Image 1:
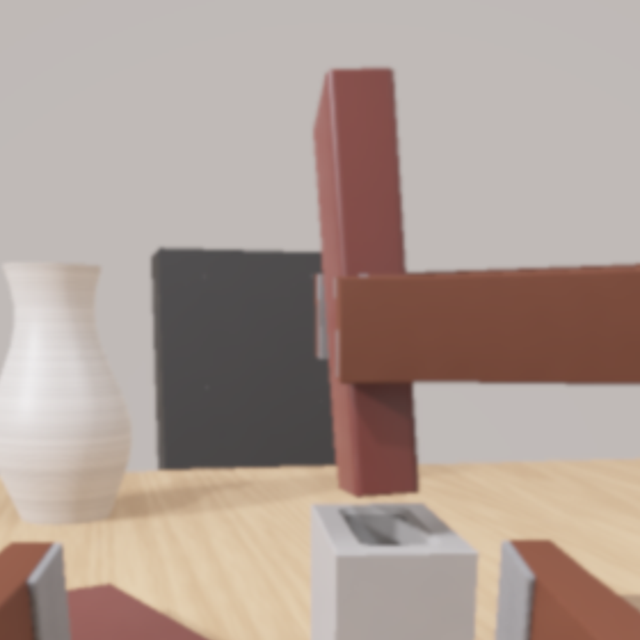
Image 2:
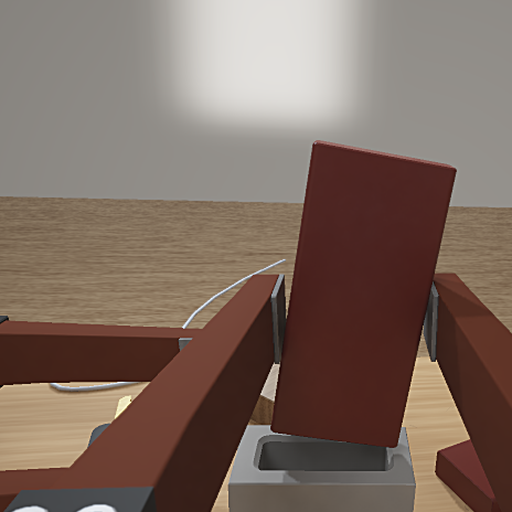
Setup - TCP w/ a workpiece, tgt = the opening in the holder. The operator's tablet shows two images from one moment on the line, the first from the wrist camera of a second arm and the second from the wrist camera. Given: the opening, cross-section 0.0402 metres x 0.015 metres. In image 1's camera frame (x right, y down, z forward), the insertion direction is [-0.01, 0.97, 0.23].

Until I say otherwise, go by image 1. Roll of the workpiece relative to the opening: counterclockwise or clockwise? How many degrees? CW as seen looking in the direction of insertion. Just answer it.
clockwise, 1.1 degrees
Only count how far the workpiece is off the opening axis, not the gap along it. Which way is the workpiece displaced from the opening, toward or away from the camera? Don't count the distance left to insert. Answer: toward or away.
away
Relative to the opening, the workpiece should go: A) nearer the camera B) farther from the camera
A
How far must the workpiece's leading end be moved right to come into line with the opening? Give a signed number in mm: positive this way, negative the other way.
2.4
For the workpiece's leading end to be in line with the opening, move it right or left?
right
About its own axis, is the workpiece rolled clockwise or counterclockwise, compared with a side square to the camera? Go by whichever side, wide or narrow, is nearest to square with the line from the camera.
counterclockwise
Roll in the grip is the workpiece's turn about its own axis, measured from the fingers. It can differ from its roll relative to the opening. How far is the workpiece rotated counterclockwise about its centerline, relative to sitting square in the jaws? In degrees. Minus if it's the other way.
0.5
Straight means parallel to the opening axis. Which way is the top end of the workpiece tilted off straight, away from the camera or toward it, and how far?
Away from the camera, 6.4 degrees
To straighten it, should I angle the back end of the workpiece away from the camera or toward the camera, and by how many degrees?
Toward the camera, 6.4 degrees
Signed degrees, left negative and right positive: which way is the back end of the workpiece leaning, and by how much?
-4.9°
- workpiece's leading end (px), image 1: x=376, y=491
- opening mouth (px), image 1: x=385, y=524
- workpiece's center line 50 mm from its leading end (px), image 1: x=361, y=270
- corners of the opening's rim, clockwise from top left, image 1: x=342, y=508, x=401, y=508, x=436, y=543, x=366, y=544
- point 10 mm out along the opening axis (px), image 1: x=386, y=481
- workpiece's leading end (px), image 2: x=334, y=429
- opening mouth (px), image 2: x=324, y=452
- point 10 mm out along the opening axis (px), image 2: x=325, y=425
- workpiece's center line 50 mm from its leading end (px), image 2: x=362, y=279
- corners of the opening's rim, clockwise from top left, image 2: x=263, y=437, x=386, y=438, x=389, y=468, x=257, y=467
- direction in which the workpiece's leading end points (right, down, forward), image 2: [-0.18, 0.95, 0.26]
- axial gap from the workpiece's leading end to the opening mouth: 7.3 mm
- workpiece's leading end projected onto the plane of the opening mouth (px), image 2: x=334, y=448
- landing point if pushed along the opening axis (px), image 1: x=375, y=522
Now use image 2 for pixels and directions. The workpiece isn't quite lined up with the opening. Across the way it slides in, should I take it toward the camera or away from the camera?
toward
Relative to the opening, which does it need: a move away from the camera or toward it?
toward
